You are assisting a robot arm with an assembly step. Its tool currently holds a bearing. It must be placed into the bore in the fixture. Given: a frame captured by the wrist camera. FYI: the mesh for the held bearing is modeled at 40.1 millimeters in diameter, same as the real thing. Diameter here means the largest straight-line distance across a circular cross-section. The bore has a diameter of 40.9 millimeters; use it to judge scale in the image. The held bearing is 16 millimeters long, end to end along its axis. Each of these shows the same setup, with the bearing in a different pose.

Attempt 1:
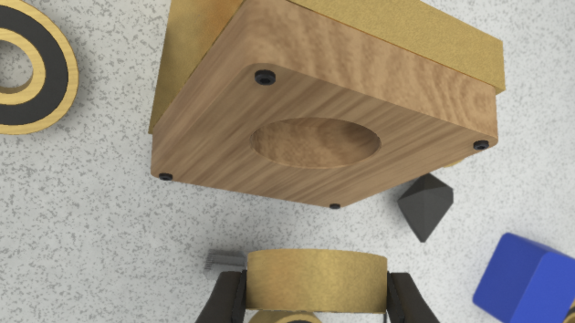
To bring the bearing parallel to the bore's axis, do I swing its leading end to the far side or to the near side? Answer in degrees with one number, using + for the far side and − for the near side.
3

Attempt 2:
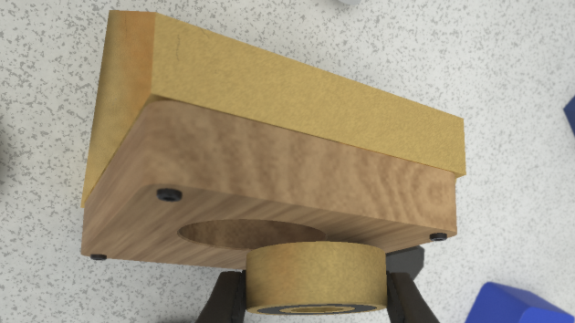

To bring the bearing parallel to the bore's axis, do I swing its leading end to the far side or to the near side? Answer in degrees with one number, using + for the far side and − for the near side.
-1

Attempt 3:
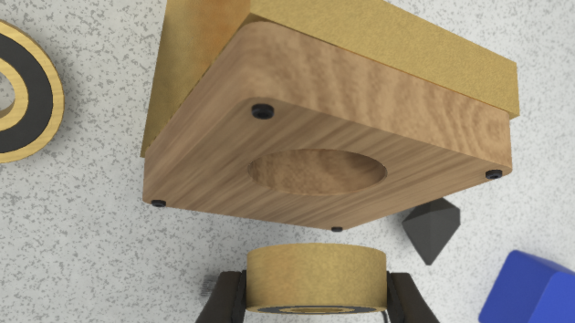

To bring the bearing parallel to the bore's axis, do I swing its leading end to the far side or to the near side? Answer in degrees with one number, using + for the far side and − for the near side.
0

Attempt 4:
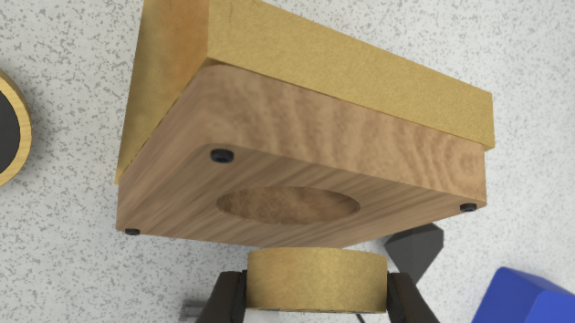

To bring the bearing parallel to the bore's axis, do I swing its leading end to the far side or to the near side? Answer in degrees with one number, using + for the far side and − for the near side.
3

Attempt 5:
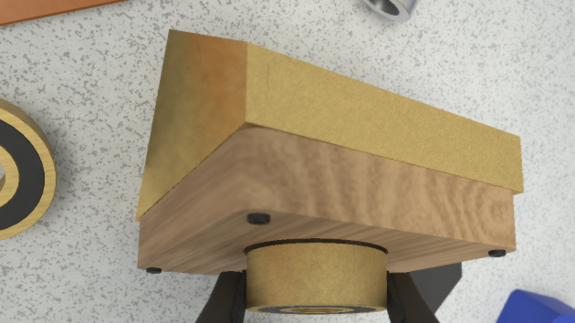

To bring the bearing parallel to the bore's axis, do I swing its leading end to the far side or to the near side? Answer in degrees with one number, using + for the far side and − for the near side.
0

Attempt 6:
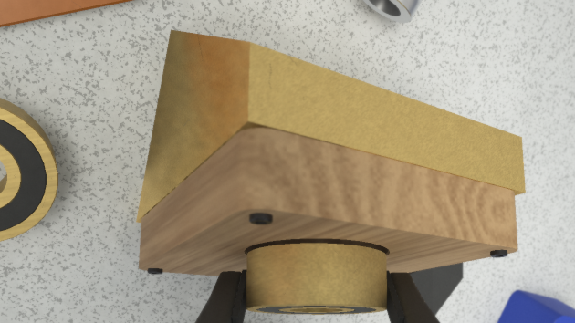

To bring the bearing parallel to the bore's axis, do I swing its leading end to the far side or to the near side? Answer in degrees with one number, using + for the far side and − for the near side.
0

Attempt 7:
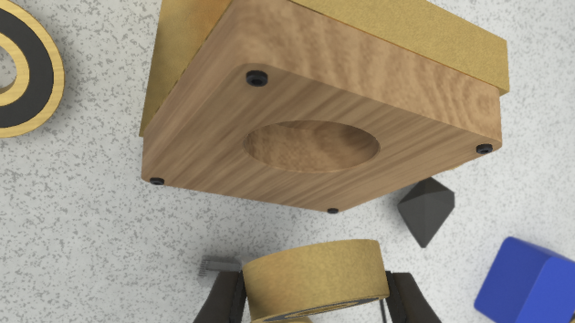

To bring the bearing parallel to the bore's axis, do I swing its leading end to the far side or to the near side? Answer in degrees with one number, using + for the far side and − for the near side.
1

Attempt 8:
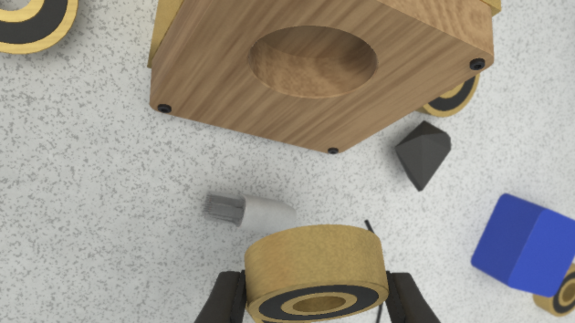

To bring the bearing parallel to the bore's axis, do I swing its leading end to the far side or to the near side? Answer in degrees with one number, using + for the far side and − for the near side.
-11
